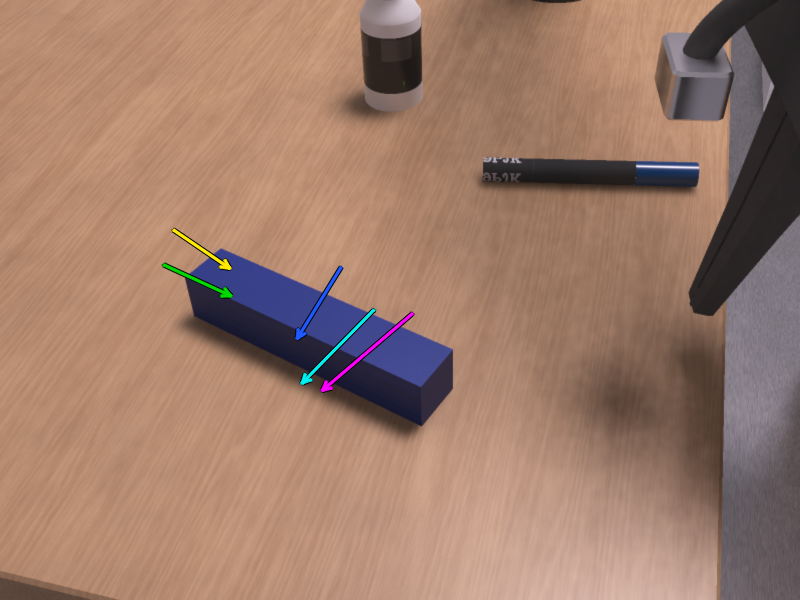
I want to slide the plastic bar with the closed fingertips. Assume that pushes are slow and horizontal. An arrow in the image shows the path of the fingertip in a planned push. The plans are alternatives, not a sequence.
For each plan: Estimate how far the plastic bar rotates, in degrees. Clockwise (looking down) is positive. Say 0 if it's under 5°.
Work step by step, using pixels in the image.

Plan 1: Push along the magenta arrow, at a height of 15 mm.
Center of mass: [314, 331]
Path: [412, 313] to [322, 390]
Looking along the push, its line passes 33 mm left of the center of mass.
Pushing on the left turns it clockwise.
Answer: 36

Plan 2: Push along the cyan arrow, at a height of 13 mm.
Center of mass: [314, 331]
Path: [373, 310] to [302, 382]
Looking along the push, its line passes 16 mm left of the center of mass.
Pushing on the left turns it clockwise.
Answer: 37
